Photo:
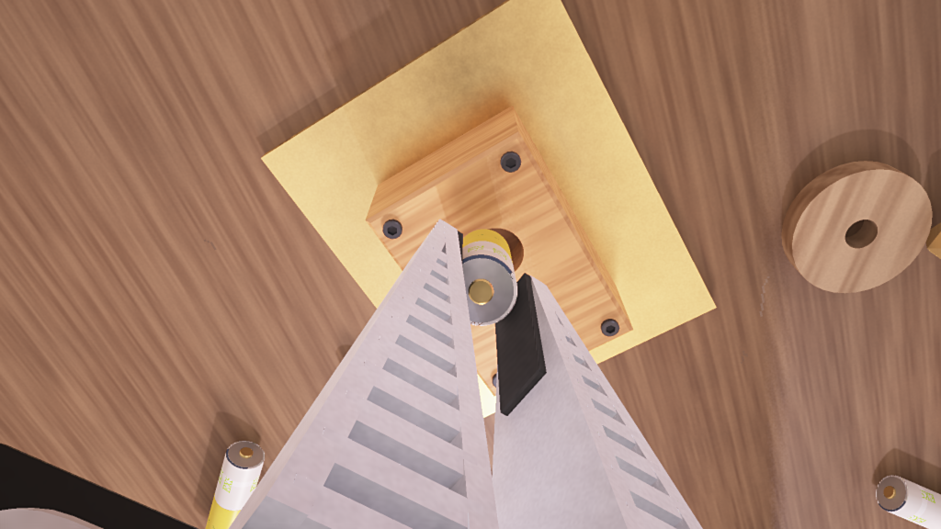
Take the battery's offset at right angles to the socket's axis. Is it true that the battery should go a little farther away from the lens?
Yes
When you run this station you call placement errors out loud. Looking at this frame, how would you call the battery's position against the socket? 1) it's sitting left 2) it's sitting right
1
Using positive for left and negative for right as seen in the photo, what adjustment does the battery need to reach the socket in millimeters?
-3.3 mm
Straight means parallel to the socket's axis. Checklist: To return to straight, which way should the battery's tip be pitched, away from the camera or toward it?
The tip should be pitched 18° toward the camera.
